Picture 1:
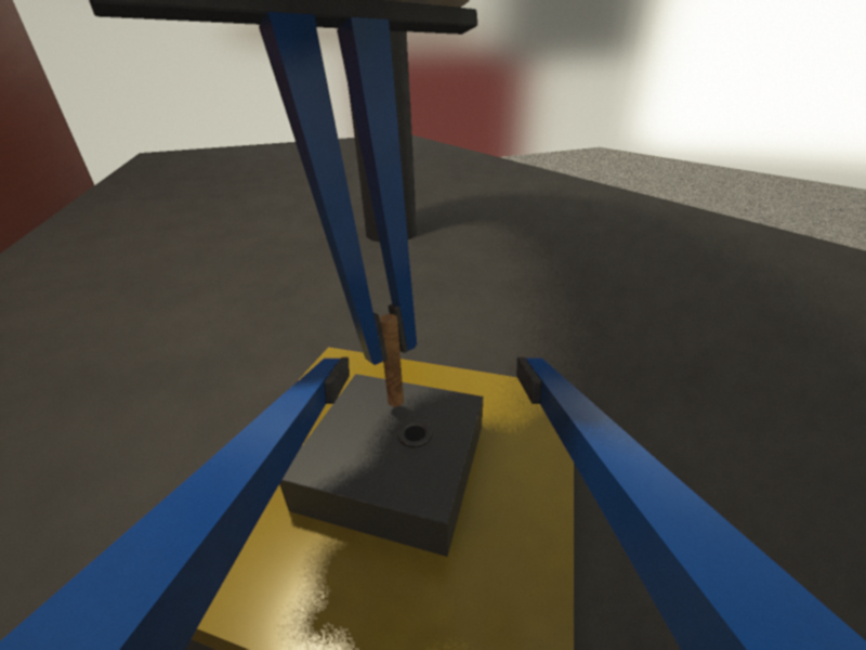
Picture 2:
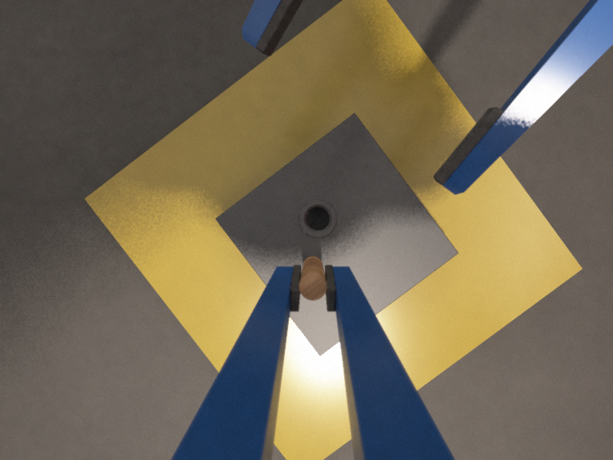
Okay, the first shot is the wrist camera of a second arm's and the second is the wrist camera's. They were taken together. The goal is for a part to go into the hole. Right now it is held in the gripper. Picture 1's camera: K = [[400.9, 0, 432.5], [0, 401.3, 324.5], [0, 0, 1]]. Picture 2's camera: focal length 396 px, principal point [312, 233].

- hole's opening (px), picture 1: [414, 431]
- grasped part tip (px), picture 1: [395, 401]
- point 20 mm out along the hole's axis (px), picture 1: [412, 398]
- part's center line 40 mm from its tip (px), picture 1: [389, 330]
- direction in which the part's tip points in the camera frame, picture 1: [0.03, 0.86, 0.51]
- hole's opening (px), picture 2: [317, 218]
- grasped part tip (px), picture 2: [312, 266]
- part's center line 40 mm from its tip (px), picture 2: [312, 283]
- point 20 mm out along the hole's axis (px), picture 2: [318, 218]
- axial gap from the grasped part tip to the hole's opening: 4 mm
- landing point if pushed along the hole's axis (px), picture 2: [312, 265]
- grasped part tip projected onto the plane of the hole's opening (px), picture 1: [396, 407]
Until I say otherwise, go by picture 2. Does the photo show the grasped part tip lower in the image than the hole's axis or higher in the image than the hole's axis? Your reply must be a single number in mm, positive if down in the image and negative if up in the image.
19
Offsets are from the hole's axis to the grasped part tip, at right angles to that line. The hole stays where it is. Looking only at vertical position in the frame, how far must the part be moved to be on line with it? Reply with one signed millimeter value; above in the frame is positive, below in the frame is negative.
+19 mm
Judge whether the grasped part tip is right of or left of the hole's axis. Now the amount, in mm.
left, 2 mm
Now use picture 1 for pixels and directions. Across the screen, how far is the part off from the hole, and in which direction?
8 mm to the left
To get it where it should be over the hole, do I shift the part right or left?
right
